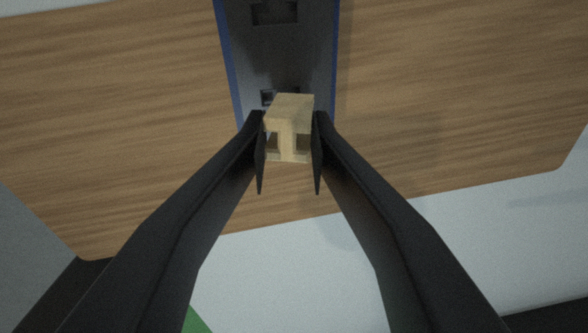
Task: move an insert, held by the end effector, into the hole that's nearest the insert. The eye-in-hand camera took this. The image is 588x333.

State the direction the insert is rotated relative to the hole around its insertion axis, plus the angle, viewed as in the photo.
clockwise, 4°
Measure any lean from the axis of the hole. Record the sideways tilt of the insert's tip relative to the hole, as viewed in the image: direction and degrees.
Right, 11°
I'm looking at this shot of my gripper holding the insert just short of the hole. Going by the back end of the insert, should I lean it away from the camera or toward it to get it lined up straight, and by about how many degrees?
Away from the camera, 9°
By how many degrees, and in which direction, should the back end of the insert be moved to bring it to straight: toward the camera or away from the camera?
9°, away from the camera
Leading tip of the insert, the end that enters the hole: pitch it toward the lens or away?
Toward the lens
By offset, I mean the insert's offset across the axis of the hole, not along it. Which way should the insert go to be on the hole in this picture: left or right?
left
